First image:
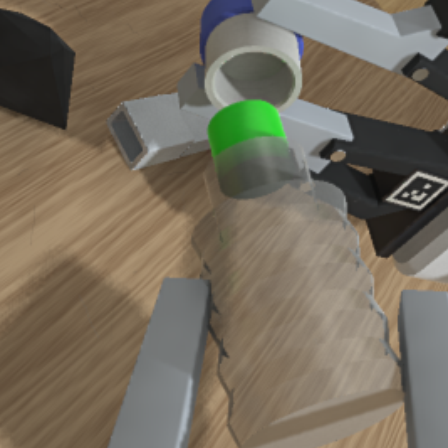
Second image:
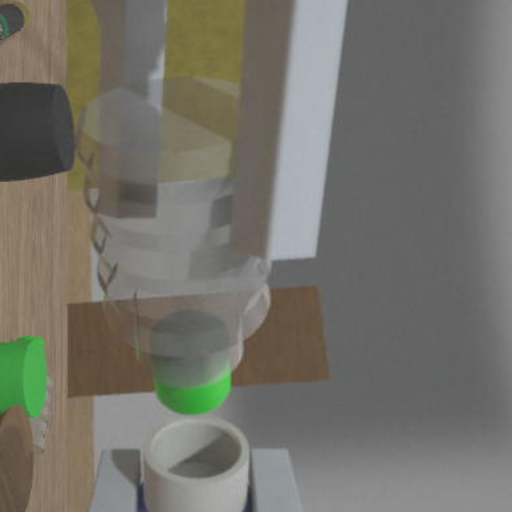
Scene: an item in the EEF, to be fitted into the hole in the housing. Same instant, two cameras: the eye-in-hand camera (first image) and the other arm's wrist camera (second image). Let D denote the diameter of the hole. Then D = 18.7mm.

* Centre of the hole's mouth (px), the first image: (253, 84)
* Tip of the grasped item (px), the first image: (242, 121)
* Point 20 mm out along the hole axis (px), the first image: (257, 144)
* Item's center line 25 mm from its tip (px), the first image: (269, 221)
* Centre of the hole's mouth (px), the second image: (196, 446)
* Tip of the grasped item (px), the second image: (192, 386)
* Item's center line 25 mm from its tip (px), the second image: (186, 298)
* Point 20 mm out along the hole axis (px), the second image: (197, 366)
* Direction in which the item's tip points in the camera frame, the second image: [0.04, 0.83, 0.56]
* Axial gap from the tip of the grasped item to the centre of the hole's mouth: 13.4 mm
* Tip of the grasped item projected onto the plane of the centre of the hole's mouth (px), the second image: (191, 437)
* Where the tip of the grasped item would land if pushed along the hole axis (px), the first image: (241, 82)
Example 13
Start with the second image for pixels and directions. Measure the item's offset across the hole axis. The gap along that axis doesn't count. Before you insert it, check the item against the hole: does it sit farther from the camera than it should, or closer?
Farther
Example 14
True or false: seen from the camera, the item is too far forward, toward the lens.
False
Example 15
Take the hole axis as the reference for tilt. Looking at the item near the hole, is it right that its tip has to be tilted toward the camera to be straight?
Yes
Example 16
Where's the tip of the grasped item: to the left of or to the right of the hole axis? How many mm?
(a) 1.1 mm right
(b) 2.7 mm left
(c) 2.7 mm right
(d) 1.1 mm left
d
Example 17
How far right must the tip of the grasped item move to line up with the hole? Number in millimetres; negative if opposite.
+1.1
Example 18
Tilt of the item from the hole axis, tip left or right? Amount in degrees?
3° right
